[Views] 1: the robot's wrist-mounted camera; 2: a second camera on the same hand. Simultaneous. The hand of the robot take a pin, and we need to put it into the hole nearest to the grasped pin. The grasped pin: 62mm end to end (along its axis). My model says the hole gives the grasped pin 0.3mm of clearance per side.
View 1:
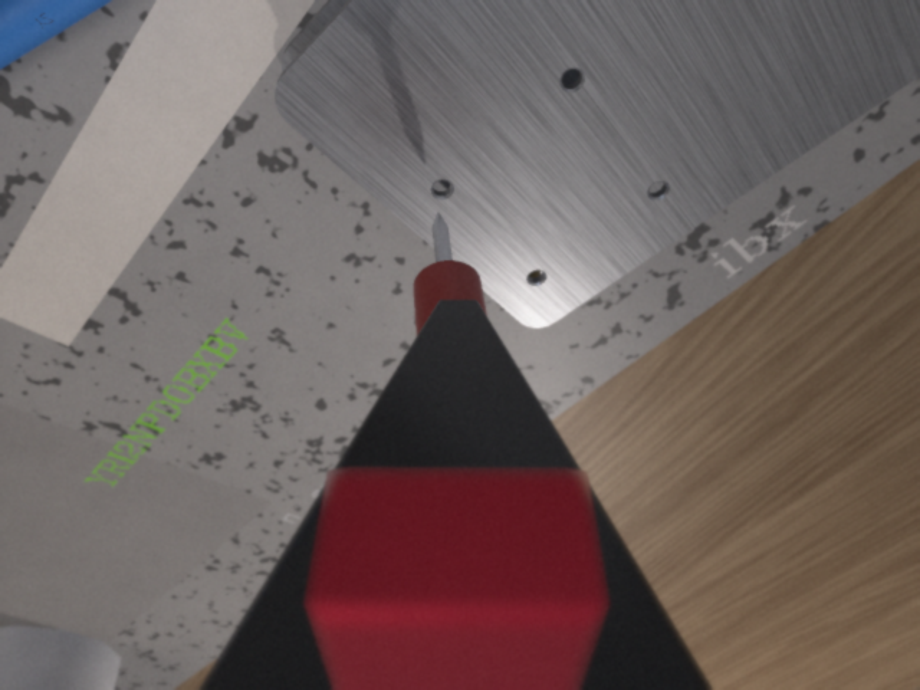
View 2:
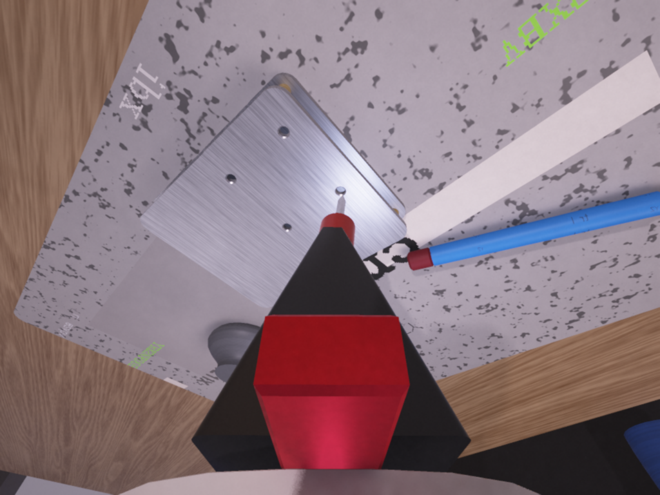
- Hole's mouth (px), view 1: [442, 189]
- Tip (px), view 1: [438, 213]
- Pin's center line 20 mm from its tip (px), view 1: [447, 285]
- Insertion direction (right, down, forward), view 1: [-0.10, -0.69, 0.72]
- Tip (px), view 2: [342, 195]
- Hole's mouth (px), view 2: [340, 191]
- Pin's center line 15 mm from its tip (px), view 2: [339, 218]
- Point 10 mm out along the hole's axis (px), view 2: [338, 206]
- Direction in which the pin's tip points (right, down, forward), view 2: [0.10, -0.64, 0.76]
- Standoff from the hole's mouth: 5 mm
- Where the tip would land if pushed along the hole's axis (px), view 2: [343, 187]
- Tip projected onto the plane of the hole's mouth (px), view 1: [436, 198]

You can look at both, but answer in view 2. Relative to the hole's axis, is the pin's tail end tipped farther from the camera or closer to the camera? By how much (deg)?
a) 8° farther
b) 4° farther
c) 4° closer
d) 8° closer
c

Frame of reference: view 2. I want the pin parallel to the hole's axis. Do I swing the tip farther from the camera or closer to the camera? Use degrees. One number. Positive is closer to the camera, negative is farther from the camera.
+4

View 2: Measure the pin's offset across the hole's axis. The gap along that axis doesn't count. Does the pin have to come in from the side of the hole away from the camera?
No

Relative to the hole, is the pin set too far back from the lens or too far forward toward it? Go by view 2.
Too far forward toward the lens, 2 mm.

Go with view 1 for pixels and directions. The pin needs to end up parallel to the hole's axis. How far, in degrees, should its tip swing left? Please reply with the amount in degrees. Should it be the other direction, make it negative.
+1
